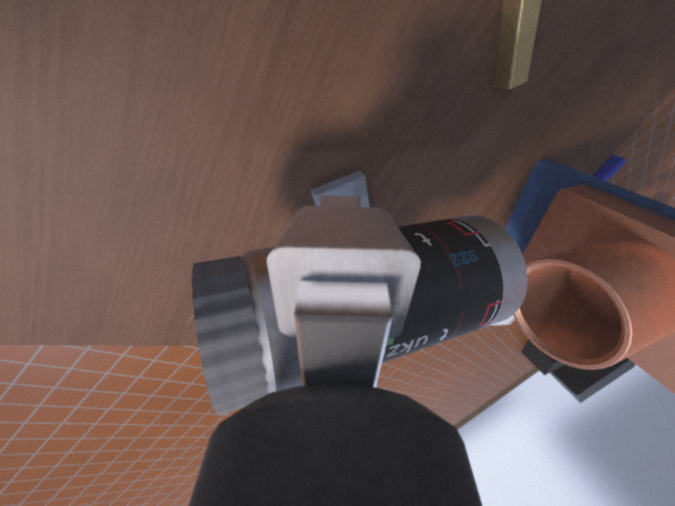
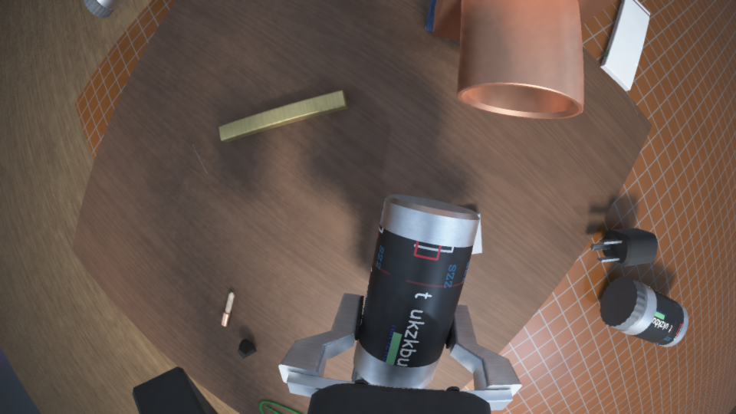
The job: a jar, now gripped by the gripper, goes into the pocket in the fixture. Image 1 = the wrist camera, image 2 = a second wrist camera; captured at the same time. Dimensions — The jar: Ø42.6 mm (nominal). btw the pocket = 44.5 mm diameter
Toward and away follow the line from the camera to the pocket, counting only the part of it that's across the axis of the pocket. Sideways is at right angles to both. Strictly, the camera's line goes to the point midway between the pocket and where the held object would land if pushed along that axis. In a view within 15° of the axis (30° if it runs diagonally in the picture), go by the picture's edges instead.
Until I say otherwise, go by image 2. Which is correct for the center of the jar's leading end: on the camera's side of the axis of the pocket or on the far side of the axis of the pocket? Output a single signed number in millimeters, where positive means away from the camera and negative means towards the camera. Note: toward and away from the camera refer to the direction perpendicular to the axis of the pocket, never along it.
8

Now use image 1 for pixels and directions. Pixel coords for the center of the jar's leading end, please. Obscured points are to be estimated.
x=478, y=268

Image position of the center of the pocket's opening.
x=558, y=312

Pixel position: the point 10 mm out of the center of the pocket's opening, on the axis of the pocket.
x=543, y=318

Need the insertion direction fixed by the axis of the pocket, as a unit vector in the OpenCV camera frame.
[0.93, -0.22, 0.30]

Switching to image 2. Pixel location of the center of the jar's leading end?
x=433, y=203

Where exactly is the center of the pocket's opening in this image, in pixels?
x=520, y=104

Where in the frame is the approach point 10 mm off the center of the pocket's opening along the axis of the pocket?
x=518, y=128

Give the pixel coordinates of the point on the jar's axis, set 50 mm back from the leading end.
x=409, y=307

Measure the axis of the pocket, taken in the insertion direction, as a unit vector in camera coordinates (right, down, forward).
[0.11, -0.98, -0.14]

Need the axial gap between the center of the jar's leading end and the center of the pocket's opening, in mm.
46 mm

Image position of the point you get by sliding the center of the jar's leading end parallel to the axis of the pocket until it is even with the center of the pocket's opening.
x=444, y=100

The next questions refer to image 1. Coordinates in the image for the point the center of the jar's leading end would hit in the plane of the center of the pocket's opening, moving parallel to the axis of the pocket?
x=557, y=244

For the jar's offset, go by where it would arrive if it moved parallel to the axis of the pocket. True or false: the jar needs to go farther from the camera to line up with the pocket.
True

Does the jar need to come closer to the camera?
No.

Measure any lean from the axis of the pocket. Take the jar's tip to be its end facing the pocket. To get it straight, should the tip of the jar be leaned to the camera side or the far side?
Lean it 3.7° to the camera side.

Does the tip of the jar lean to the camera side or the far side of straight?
It leans to the far side, by 3.7°.
